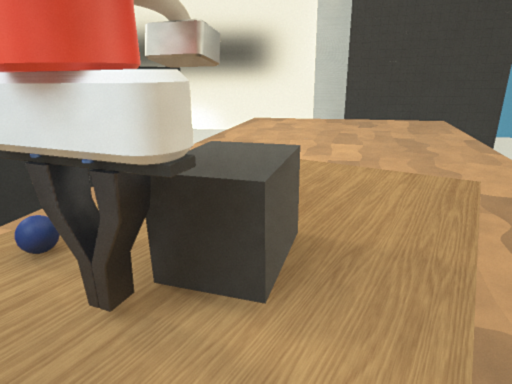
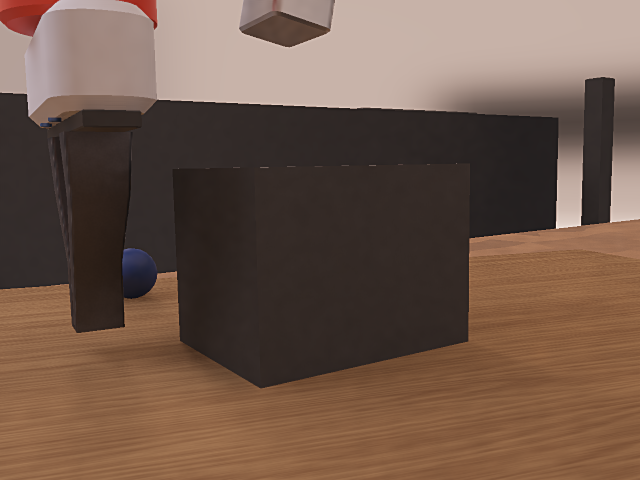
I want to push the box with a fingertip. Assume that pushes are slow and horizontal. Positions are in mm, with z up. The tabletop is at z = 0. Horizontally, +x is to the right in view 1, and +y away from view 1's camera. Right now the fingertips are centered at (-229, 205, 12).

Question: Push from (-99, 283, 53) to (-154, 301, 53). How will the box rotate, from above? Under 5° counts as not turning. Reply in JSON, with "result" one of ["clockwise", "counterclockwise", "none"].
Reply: {"result": "counterclockwise"}
